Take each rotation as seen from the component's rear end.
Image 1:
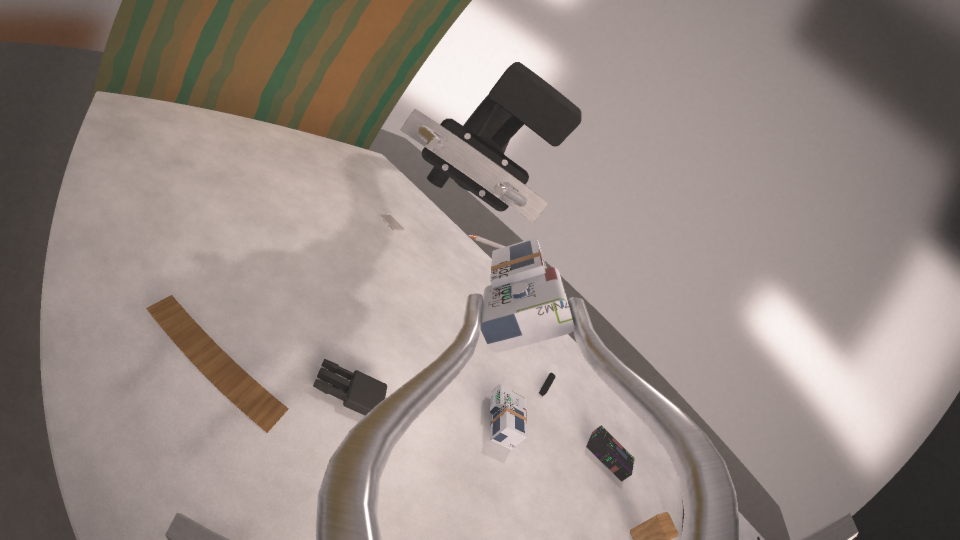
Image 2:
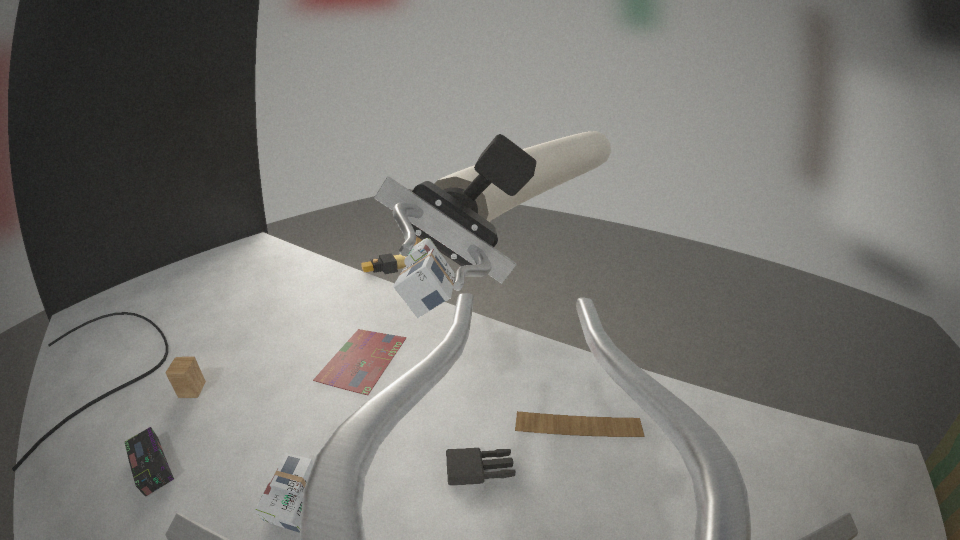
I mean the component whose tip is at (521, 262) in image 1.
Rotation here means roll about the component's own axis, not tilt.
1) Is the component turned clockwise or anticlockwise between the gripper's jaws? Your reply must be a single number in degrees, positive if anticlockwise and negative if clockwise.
21

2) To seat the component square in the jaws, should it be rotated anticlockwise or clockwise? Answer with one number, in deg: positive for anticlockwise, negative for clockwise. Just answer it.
-21
